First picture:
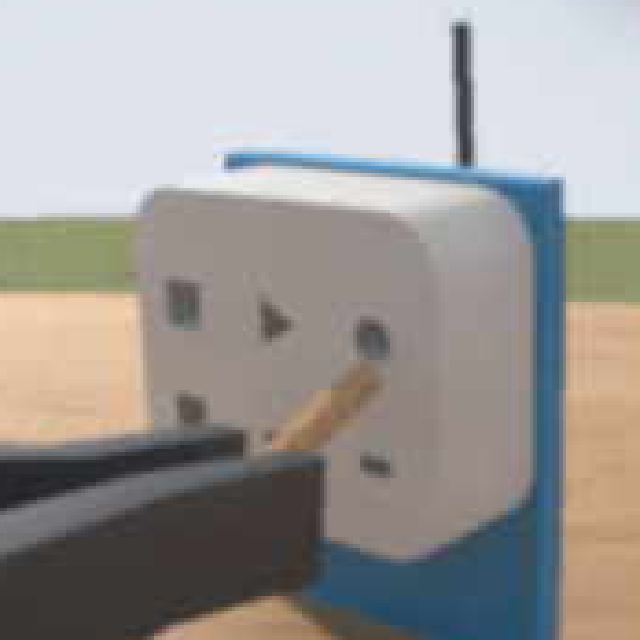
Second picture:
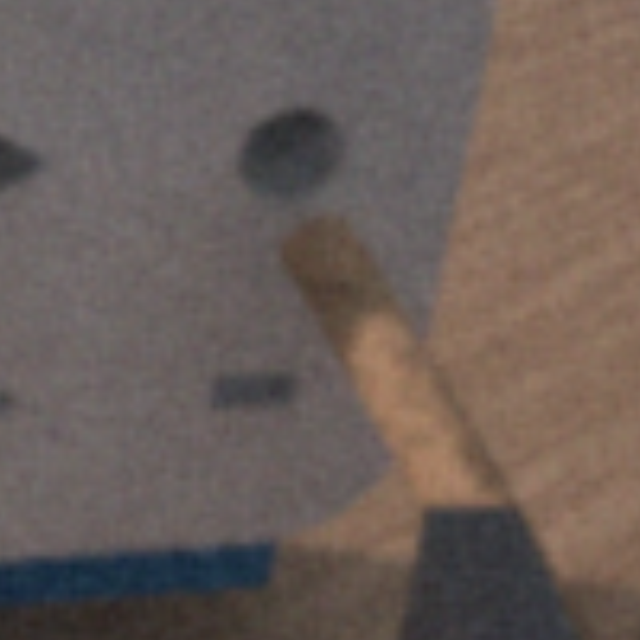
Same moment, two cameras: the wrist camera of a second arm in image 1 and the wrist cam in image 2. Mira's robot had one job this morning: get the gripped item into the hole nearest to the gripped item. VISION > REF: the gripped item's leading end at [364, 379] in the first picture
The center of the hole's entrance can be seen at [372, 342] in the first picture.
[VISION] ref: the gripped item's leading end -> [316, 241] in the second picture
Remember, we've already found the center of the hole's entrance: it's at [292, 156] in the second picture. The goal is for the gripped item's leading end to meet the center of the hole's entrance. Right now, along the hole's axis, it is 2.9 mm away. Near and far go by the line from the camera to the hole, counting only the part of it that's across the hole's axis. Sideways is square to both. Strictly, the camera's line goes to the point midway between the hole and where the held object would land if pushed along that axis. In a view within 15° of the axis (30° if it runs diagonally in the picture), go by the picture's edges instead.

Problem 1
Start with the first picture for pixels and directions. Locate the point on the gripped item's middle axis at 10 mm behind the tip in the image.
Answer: [326, 416]
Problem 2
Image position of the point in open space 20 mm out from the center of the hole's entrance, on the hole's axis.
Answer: [263, 378]
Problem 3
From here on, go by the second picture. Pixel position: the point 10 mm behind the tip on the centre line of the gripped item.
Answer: [392, 369]
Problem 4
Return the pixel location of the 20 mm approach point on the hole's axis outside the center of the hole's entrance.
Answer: [401, 363]
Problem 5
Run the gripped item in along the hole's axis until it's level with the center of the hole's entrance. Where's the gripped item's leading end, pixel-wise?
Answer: [301, 214]
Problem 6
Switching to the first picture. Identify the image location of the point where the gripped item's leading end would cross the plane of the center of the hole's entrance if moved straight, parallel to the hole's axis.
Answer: [379, 373]
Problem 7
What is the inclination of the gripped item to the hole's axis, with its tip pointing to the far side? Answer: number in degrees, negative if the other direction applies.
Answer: 5.5
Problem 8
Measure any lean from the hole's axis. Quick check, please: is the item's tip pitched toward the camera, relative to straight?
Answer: No
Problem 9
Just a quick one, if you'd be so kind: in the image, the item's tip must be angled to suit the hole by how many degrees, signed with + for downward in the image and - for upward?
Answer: +16.2°
